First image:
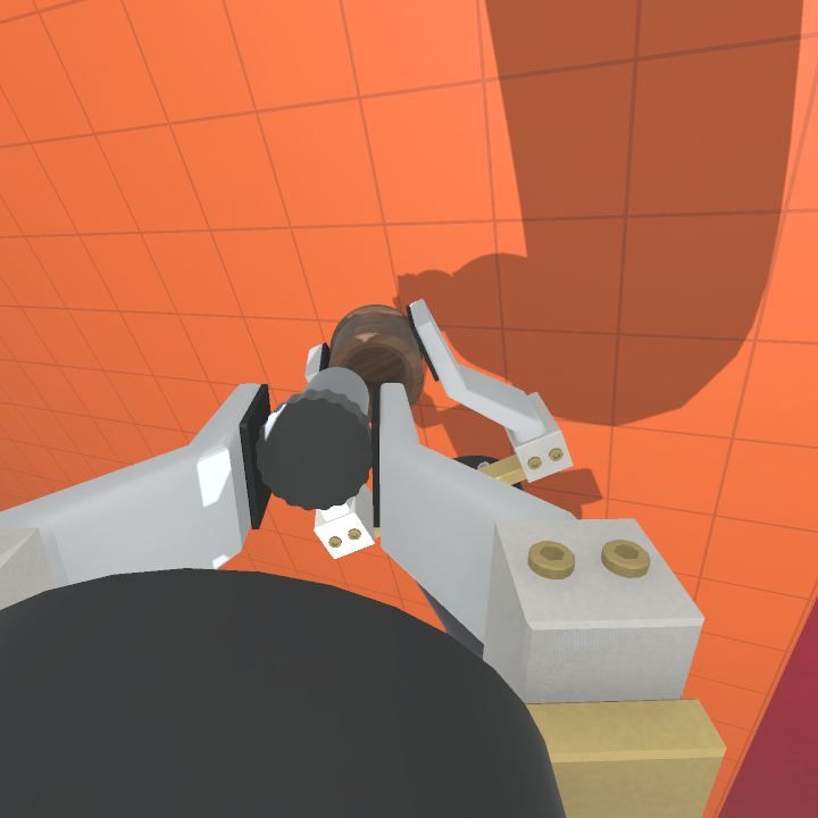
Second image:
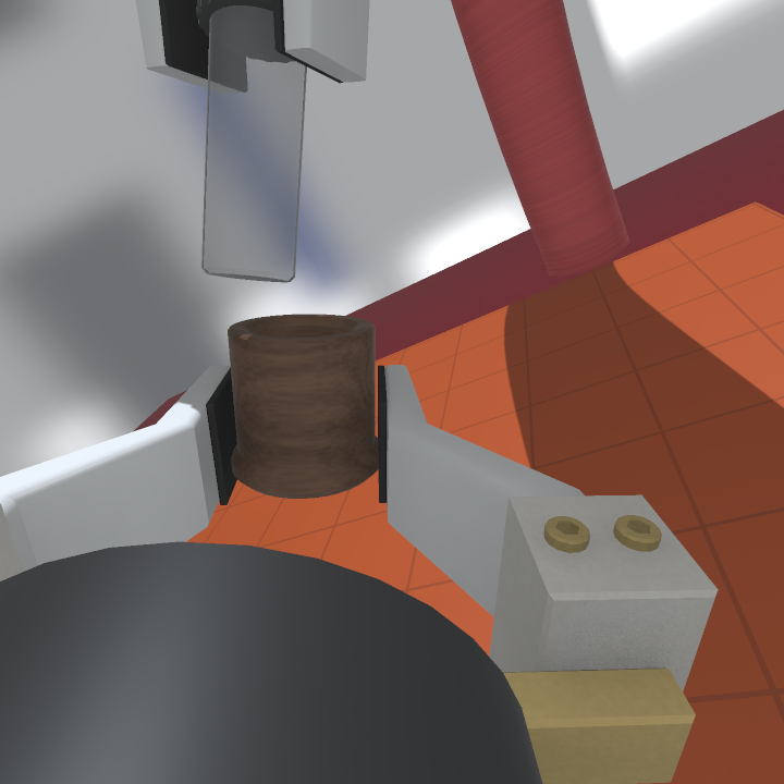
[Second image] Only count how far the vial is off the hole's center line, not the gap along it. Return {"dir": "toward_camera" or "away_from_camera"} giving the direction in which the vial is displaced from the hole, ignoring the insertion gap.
{"dir": "away_from_camera"}
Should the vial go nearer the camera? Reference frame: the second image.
Yes
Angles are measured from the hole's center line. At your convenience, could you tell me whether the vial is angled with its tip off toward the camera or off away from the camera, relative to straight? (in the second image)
Toward
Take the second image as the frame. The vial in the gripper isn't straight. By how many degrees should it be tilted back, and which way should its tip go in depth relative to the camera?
9°, tip away from the camera
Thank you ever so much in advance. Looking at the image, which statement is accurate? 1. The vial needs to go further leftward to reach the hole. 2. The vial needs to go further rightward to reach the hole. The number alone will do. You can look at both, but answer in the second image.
2
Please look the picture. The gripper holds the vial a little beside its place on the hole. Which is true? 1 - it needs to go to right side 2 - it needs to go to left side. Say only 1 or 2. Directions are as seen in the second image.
1
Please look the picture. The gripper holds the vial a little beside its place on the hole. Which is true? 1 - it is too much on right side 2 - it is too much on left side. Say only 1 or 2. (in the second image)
2
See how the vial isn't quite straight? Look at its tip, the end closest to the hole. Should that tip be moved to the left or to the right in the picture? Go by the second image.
Right
